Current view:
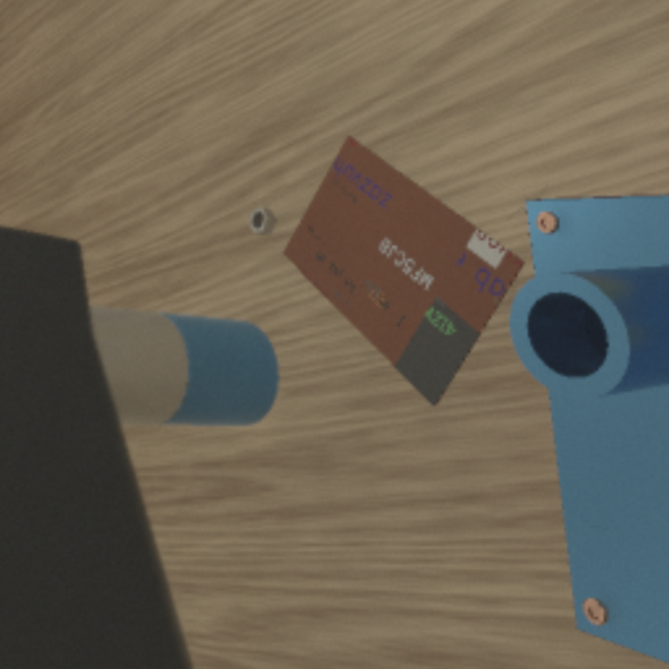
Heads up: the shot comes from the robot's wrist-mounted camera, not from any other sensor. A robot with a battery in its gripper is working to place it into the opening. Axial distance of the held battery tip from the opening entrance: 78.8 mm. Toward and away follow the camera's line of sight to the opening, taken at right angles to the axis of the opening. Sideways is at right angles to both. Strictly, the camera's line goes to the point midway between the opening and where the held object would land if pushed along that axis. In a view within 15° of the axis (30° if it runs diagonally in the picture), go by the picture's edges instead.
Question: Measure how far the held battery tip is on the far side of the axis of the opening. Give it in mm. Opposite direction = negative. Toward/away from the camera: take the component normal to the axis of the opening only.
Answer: 0.1
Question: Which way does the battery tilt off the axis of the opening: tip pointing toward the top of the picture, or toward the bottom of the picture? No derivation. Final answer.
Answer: down
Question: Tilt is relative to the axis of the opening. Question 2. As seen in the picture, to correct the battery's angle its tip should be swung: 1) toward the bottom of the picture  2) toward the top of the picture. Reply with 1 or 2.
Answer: 2
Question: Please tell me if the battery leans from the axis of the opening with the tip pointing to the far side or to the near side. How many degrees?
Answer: 6 deg to the far side
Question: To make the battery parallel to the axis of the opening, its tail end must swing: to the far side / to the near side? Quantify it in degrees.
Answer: 6 deg to the far side
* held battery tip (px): (243, 372)
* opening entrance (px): (566, 334)
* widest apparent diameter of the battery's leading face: 105 px
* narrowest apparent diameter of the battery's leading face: 72 px
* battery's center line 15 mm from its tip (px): (164, 367)
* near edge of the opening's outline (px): (605, 329)
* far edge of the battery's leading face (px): (208, 375)
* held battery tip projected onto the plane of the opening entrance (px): (565, 334)
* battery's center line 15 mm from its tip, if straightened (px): (159, 381)
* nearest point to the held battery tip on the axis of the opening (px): (243, 372)
